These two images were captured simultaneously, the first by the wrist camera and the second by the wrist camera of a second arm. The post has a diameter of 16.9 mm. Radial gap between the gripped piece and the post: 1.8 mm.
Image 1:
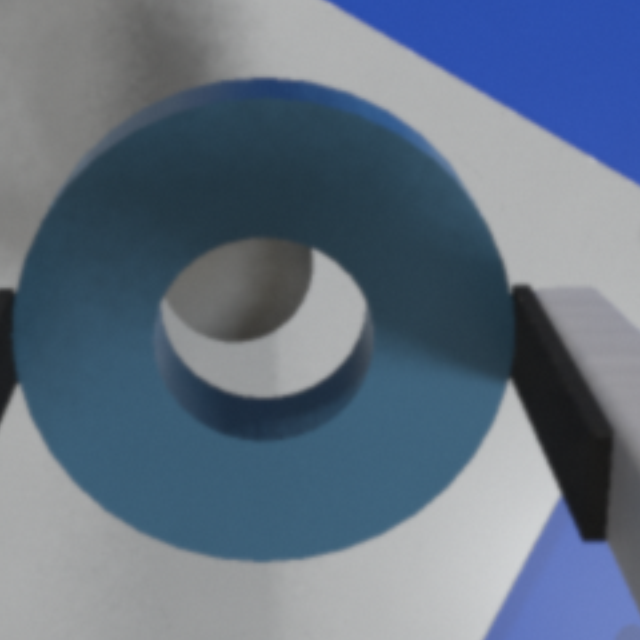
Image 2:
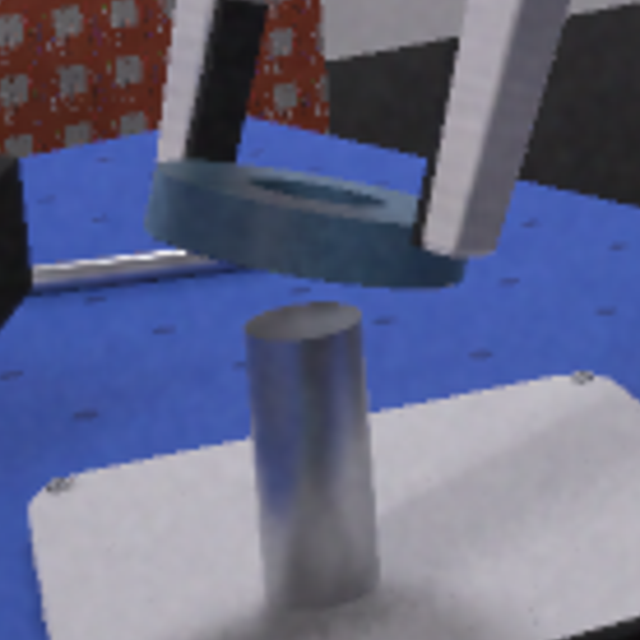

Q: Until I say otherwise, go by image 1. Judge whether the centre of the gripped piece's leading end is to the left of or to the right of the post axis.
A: Right
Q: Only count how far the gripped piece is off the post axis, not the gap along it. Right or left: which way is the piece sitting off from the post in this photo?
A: right
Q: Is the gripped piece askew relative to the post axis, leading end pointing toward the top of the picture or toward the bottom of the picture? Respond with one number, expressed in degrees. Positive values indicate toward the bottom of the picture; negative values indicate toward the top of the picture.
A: -16
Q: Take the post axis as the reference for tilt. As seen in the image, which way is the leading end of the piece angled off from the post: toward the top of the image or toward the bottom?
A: top
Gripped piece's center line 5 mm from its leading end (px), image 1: (263, 324)
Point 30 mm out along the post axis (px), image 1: (263, 295)
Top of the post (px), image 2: (303, 320)
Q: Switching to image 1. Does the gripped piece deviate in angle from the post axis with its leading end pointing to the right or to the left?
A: Right
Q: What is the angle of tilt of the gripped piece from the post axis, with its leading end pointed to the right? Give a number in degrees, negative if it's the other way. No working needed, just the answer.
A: +5
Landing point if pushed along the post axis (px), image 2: (310, 311)
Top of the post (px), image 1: (235, 264)
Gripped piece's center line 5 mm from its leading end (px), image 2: (312, 218)
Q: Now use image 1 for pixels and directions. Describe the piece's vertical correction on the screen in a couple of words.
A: Move it up
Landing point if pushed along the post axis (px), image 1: (255, 294)
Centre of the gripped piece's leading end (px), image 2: (305, 252)
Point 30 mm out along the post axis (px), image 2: (288, 116)
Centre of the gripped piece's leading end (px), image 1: (263, 304)
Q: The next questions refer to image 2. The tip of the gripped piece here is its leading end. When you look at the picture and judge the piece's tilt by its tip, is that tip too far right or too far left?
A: The tip is too far left.
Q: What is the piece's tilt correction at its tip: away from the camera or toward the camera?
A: The tip needs 7° away from the camera.
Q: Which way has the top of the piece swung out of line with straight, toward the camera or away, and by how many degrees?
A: Away from the camera, 7°
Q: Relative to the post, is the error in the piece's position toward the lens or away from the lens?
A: Away from the lens
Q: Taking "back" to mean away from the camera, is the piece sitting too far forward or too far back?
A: too far back
